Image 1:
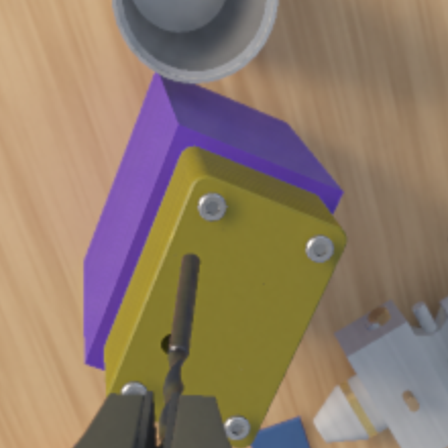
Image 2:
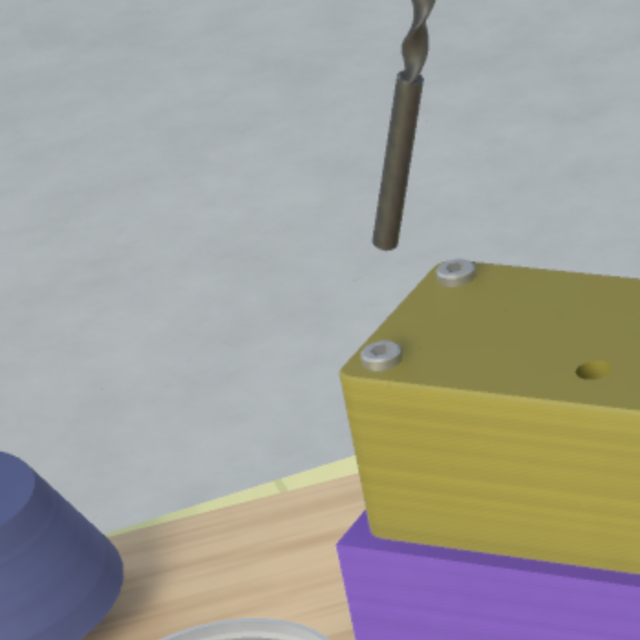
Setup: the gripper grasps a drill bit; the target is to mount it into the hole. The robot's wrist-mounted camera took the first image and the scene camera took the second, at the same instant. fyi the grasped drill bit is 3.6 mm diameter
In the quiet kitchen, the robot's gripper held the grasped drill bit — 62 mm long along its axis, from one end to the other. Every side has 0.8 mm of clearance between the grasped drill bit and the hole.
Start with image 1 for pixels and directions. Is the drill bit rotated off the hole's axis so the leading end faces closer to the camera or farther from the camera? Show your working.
Leading end at (191, 260)
30 mm back along its center line: (177, 362)
If it were straight, that would be at (207, 317)
The difference has a component of 41.4 px farther from the camera
At about 5.56 px/mm, that's 41.4 / 5.56 = 7.4 mm
Its rear end leans asin(7.4 / 30) = 14° that way, so its leading end points closer to the camera
So: closer
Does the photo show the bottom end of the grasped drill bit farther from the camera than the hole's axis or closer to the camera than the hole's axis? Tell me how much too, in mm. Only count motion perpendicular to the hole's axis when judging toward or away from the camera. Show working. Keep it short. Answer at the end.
Image 1: leading end at (191, 260), hole at (172, 344)
Image 2: leading end at (384, 244), hole at (593, 370)
Let g be the gap along the axis, d the offset away from image 1's camera, and s the offset to the right in image 1
s ≈ 7.5 mm
In image 1 it looks -14.9 mm out along the axis: 0.39 g + 0.92 d - 0.04 s = -14.9
In image 2 it looks 20.9 mm out along the axis: 0.87 g + 0.06 d + 0.5 s = 20.9
Solving: g = 21.4 mm, d = -25.0 mm
So: closer, 25.0 mm
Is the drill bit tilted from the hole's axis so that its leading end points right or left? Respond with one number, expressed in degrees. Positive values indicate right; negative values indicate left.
13
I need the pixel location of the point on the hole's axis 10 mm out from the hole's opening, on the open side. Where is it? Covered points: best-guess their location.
(176, 362)
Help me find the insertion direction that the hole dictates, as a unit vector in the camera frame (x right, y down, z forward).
[-0.14, -0.45, 0.88]
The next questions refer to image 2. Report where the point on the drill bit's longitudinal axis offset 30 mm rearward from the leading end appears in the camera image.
(412, 62)
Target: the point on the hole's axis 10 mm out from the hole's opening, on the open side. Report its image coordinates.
(584, 307)
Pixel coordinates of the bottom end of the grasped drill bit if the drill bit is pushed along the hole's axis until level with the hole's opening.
(409, 379)
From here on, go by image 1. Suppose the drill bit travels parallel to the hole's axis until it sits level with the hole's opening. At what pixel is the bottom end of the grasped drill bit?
(181, 227)
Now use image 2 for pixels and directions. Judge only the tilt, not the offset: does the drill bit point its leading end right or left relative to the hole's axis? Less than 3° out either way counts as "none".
left
